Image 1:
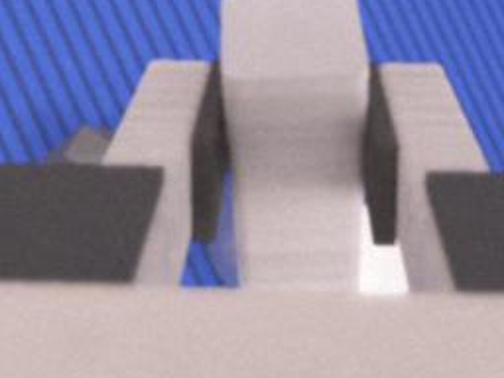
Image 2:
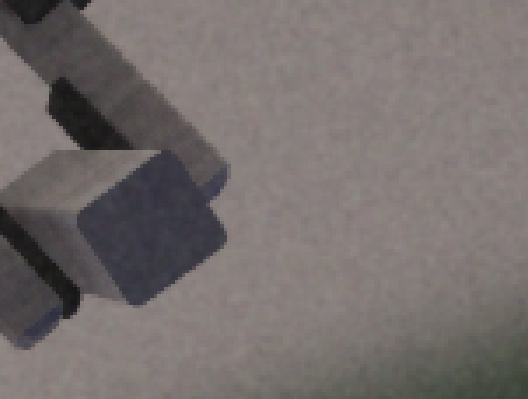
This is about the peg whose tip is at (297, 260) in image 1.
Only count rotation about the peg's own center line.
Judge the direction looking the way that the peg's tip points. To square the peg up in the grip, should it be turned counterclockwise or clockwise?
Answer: clockwise
